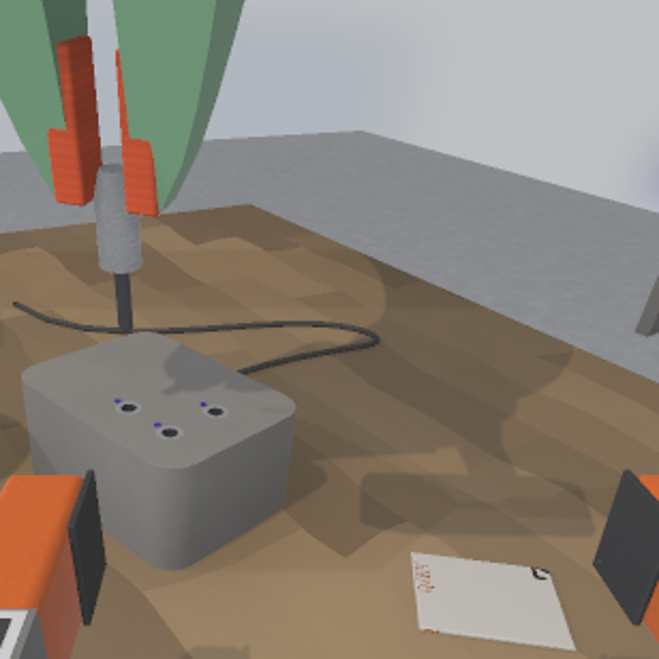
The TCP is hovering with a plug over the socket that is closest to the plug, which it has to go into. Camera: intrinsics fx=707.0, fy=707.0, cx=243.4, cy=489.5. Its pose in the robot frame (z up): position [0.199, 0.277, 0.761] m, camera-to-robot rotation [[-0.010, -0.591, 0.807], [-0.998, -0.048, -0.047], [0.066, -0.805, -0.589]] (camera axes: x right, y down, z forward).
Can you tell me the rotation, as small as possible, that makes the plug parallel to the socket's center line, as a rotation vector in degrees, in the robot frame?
[2, 4, 0]

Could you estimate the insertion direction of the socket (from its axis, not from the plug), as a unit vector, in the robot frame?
[0.00, 0.00, -1.00]

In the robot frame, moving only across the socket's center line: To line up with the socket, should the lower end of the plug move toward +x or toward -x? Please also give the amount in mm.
0.0 mm

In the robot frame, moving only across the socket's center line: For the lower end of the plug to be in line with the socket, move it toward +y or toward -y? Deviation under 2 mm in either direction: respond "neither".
neither

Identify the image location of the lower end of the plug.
[126, 329]

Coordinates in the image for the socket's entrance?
[128, 408]

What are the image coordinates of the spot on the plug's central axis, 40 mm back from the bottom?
[114, 174]

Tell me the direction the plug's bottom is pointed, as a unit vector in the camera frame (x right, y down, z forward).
[-0.04, 0.76, 0.65]

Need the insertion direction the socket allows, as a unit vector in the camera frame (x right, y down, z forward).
[-0.07, 0.81, 0.59]

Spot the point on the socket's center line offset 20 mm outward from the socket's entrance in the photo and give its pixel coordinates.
[126, 344]

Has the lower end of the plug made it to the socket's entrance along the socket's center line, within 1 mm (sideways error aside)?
no

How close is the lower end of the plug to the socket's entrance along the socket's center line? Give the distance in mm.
24.5 mm

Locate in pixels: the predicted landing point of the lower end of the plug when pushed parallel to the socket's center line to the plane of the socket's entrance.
[128, 408]

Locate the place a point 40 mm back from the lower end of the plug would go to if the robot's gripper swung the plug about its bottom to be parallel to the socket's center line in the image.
[120, 171]
